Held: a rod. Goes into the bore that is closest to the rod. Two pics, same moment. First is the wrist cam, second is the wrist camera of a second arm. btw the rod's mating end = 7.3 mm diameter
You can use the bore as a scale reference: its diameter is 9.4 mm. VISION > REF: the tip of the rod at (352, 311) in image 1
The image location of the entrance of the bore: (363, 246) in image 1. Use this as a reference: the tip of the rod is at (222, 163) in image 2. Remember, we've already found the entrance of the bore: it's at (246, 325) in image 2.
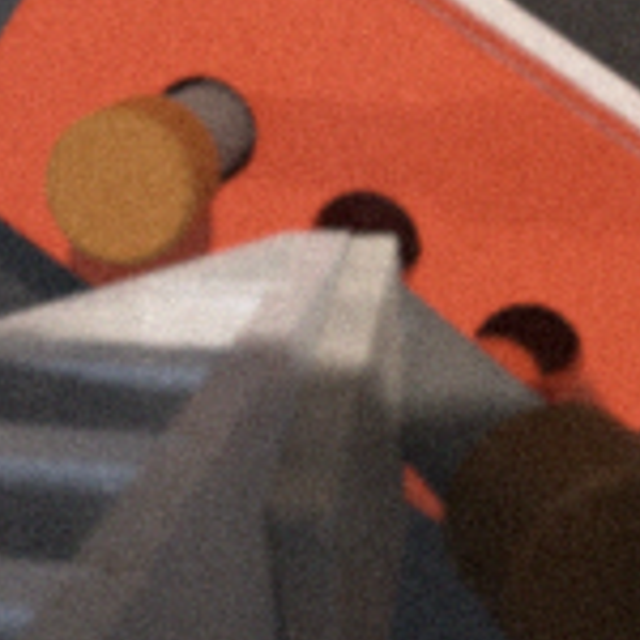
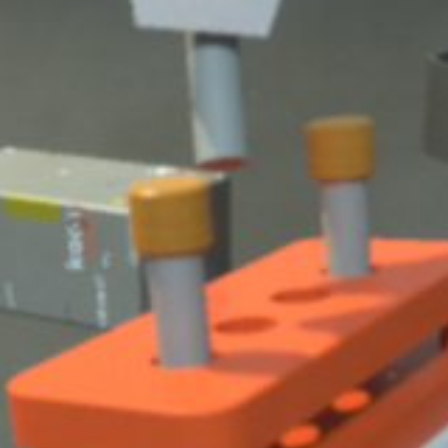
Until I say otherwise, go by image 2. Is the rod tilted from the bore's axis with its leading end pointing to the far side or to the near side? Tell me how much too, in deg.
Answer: 24 degrees to the near side
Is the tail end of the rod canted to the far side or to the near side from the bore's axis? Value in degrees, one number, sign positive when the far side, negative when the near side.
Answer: 24
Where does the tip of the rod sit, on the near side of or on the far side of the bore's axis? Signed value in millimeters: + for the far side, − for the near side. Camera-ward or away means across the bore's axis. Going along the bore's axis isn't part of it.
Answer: 2.1
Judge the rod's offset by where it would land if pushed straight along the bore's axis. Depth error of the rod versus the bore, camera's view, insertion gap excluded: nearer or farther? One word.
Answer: farther
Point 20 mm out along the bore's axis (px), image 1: (326, 316)
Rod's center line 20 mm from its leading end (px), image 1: (458, 418)
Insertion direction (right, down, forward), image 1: [0.02, -0.10, 1.00]
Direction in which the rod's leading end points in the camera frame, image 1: [-0.38, -0.11, 0.92]
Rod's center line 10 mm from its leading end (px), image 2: (216, 93)
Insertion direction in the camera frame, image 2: [0.09, 0.94, 0.33]
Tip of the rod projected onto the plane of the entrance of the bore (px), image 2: (236, 322)
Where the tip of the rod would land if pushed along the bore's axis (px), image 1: (389, 232)
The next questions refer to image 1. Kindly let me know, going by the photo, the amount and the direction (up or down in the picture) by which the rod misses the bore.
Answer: Up, 1.2 mm
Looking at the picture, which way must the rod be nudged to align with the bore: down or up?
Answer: Down
